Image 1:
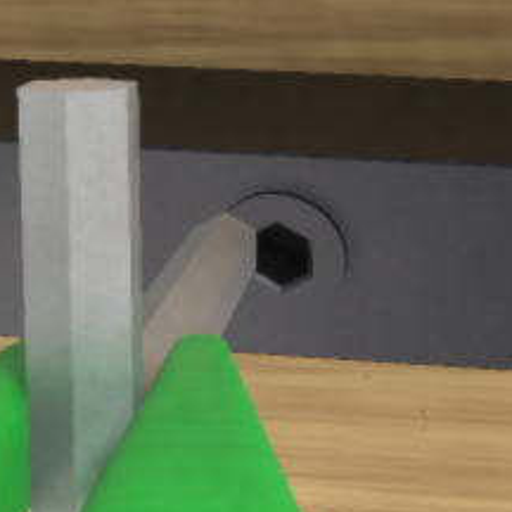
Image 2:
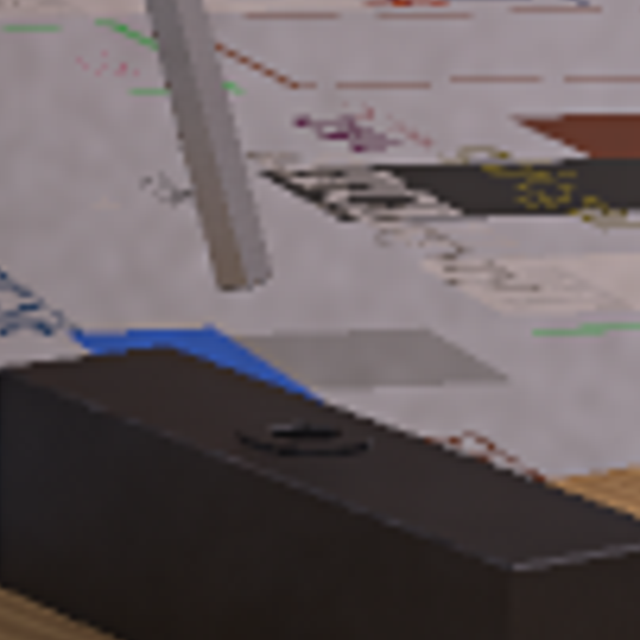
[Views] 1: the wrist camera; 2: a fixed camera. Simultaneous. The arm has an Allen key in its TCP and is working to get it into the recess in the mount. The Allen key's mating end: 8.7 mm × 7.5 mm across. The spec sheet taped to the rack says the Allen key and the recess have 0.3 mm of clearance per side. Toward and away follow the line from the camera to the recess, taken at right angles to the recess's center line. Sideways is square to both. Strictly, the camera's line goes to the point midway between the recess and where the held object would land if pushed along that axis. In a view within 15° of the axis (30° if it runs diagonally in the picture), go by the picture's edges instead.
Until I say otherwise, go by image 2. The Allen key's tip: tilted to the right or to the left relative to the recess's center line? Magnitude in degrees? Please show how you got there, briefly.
Tip at (245, 282)
30 mm back along its center line: (190, 67)
If it were straight, that would be at (252, 60)
The difference has a component of 61.6 px to the left
At about 7.54 px/mm, that's 61.6 / 7.54 = 8.2 mm
Its rear end leans asin(8.2 / 30) = 16° that way, so its tip points to the right
Final answer: Right, 16°

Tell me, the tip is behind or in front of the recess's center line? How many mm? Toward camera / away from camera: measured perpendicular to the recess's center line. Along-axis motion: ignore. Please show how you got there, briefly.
Image 2: tip at (245, 282), recess at (305, 431)
Image 1: tip at (224, 246), recess at (278, 257)
Let g be the gap along the axis, d the offset away from image 2's camera, and s the offset to the right in image 2
s ≈ -8.8 mm
In image 2 it looks 19.4 mm out along the axis: 0.97 g + 0.25 d = 19.4
In image 1 it looks -6.2 mm across the axis (right is positive): 0.99 d - 0.15 s = -6.2
Solving: g = 22.0 mm, d = -7.6 mm
Final answer: In front, 7.6 mm
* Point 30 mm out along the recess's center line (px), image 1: (218, 365)
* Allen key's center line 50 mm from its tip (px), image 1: (156, 358)
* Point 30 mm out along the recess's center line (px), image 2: (313, 214)
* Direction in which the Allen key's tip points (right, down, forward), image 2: [0.25, 0.96, 0.11]
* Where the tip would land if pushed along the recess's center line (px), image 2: (239, 443)
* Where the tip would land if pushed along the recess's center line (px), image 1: (269, 176)
